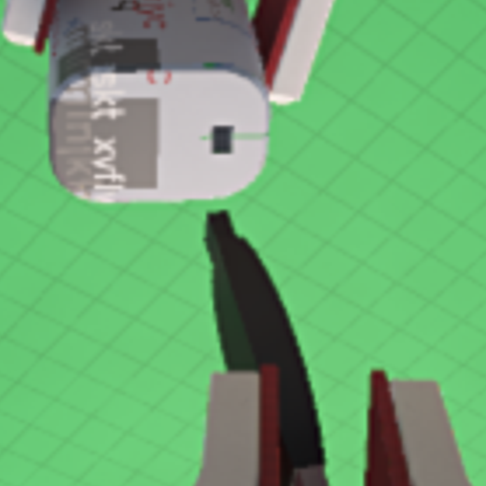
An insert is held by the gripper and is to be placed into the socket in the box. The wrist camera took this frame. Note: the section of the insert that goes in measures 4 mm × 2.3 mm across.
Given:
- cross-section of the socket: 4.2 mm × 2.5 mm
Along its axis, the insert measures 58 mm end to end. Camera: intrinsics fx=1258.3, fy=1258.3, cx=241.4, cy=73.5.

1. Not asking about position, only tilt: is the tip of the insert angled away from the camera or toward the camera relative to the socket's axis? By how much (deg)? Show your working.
If it were straight, the insert would be seen about 41° from end-on
It's seen about 47° from end-on
Its back end leans 47 - 41 = 6° away from the camera, so its tip points toward the camera
=> 6° toward
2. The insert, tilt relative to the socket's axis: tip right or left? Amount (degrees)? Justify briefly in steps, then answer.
Tip at [215, 224]
30 mm back along its center line: [297, 464]
If it were straight, that would be at [250, 455]
The difference has a component of 44.4 px right
At about 11.65 px/mm, that's 44.4 / 11.65 = 3.8 mm
Its back end leans asin(3.8 / 30) = 7° that way, so its tip points left
=> 7° left
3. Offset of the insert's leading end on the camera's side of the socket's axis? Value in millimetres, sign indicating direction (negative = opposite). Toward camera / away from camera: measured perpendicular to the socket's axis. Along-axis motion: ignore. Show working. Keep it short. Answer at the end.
Tip at [215, 224], socket at [222, 139]
Gap along the axis ≈ 18.8 mm
Pushed straight in, it lands at [199, 118]
Its miss has a component of 24.6 px toward the camera
Scale that way ≈ 6.78 px/mm
Offset = 24.6 / 6.78 = 3.6 mm
=> 3.6
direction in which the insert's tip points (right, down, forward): [-0.25, -0.60, 0.76]
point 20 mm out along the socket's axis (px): [242, 253]
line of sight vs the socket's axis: 38°
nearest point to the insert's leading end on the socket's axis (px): [240, 245]
